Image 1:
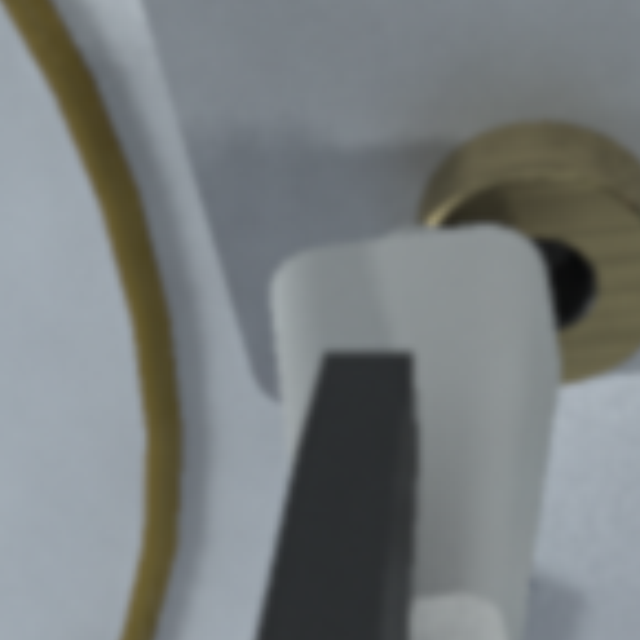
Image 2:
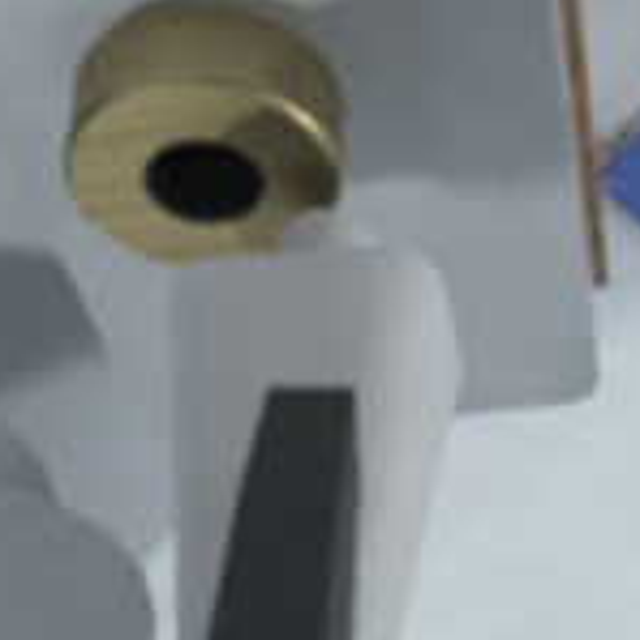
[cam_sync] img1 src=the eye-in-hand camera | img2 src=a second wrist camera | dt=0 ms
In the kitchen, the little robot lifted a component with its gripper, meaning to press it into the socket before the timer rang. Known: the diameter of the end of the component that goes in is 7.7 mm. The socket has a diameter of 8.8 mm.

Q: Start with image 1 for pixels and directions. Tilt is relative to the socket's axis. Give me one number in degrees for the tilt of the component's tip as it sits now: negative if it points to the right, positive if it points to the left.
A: +3°
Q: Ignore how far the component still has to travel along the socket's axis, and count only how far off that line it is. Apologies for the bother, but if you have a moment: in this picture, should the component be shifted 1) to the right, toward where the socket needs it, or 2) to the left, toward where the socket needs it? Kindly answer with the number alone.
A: 1
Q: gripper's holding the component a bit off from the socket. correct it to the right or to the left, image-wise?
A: to the right
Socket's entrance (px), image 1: x=540, y=286
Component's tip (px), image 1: x=420, y=263
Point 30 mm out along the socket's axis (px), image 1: x=534, y=535
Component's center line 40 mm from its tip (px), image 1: x=413, y=634
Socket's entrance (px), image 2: x=204, y=183
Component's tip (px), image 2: x=329, y=241
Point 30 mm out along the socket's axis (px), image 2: x=175, y=506
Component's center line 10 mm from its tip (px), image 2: x=318, y=339
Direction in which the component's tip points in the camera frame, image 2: [0.03, -0.83, 0.56]
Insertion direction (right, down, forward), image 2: [-0.02, -0.84, 0.54]
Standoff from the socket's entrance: 2.6 mm
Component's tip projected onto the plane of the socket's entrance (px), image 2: x=329, y=216
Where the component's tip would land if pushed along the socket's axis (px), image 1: x=422, y=244
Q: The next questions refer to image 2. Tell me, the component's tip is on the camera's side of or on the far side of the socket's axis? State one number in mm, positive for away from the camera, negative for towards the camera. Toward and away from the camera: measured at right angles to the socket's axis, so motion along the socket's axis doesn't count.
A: 2.6
